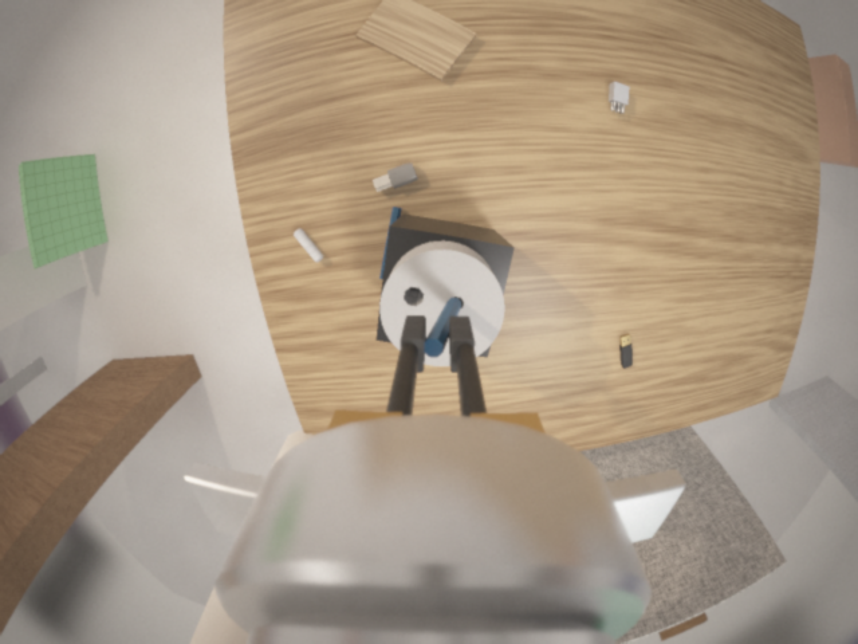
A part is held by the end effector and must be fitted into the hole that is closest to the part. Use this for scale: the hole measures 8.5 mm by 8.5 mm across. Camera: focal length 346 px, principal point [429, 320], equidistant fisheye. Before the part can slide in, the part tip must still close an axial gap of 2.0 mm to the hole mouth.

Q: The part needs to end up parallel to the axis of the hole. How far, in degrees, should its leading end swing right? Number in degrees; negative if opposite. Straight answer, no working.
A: -9
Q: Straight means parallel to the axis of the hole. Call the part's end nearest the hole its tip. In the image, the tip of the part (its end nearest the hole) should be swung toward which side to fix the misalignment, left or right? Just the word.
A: left
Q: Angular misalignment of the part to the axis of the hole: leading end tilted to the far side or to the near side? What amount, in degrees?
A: 6° to the far side
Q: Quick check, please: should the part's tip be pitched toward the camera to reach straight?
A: Yes
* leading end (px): [454, 304]
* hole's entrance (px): [456, 303]
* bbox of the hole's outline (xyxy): [449, 296, 464, 310]
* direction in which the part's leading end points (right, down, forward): [0.19, -0.31, 0.93]
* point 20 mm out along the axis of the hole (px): [458, 315]
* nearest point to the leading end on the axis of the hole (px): [456, 304]
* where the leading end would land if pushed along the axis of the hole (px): [453, 303]
